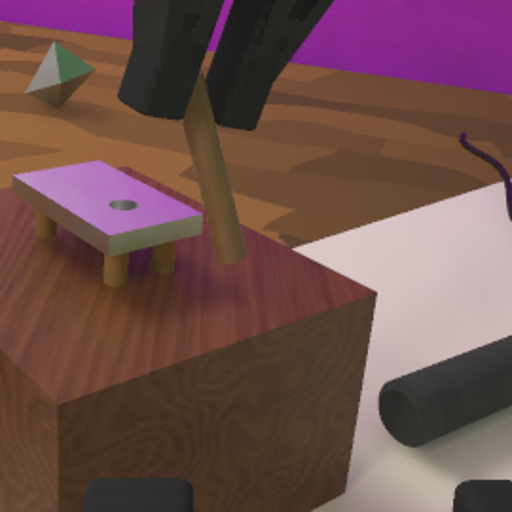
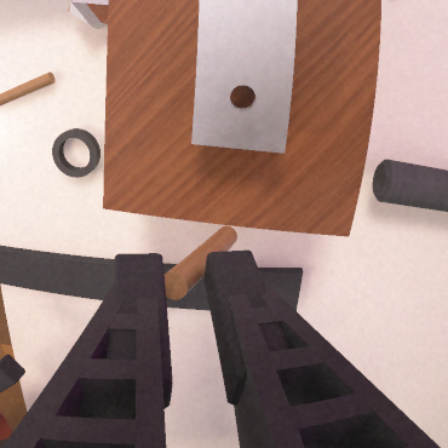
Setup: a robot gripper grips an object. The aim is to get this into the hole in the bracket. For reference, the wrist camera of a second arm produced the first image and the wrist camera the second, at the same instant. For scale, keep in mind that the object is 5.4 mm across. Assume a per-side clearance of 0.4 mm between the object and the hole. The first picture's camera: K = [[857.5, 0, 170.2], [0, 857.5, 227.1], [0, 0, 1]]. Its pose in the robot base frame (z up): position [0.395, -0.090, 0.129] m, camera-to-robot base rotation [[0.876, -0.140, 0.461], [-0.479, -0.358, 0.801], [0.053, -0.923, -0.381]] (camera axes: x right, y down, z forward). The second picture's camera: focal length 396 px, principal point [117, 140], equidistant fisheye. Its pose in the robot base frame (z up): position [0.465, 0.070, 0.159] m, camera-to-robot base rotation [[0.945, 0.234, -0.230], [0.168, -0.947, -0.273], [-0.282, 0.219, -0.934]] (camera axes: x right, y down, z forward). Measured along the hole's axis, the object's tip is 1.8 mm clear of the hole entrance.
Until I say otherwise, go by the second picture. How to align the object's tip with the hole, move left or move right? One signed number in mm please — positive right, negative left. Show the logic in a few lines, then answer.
Tip at [227, 236], hole at [242, 98]
Gap along the axis ≈ 1.8 mm
Pushed straight in, it lands at [227, 233]
Its miss has a component of 17.2 px left
Scale that way ≈ 4.06 px/mm
Offset = 17.2 / 4.06 = 4.2 mm
Answer: 4.2

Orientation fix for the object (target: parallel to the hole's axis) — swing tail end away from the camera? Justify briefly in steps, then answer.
Tip at [227, 236]
30 mm back along its center line: [182, 278]
If it were straight, that would be at [221, 305]
The difference has a component of 22.5 px toward the camera
At about 4.35 px/mm, that's 22.5 / 4.35 = 5.2 mm
Its tail end leans asin(5.2 / 30) = 10° that way, so its tip points away from the camera
Answer: yes

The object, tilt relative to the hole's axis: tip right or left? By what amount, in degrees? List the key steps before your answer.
Tip at [227, 236]
30 mm back along its center line: [182, 278]
If it were straight, that would be at [221, 305]
The difference has a component of 39.8 px left
At about 5.33 px/mm, that's 39.8 / 5.33 = 7.5 mm
Its tail end leans asin(7.5 / 30) = 14° that way, so its tip points right
Answer: right, 14°

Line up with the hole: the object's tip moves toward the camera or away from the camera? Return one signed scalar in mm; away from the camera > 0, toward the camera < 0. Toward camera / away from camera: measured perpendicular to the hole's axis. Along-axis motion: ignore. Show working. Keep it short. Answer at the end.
The second picture: tip at [227, 236], hole at [242, 98]
The first picture: tip at [232, 256], hole at [123, 204]
Let g be the gap along the axis, d the offset away from the second picture's camera, and s the offset to the right in the second picture
s ≈ -4.2 mm
In the second picture it looks 32.9 mm out along the axis: 0.12 g + 0.97 d + 0.19 s = 32.9
In the first picture it looks -8.5 mm out along the axis: 0.93 g - 0.27 d + 0.24 s = -8.5
Solving: g = 2.0 mm, d = 34.5 mm
Answer: -34.5
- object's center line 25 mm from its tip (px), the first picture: [199, 127]
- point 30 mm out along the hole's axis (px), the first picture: [128, 61]
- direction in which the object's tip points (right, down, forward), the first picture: [0.25, 0.88, 0.41]
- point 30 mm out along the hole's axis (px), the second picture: [247, 119]
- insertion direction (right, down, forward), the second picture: [0.28, -0.22, 0.93]
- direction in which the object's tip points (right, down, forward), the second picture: [0.52, -0.05, 0.85]
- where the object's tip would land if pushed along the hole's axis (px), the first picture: [231, 265]
